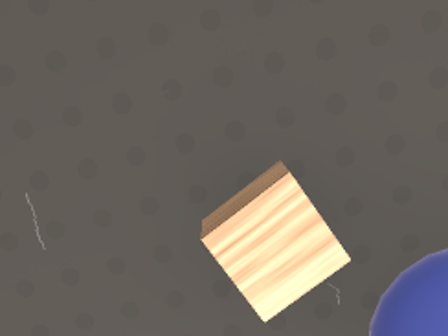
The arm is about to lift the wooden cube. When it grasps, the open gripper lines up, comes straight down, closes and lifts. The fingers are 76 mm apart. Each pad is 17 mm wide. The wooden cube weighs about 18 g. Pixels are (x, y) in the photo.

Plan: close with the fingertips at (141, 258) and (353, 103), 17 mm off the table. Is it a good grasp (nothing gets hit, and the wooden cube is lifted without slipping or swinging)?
Yes
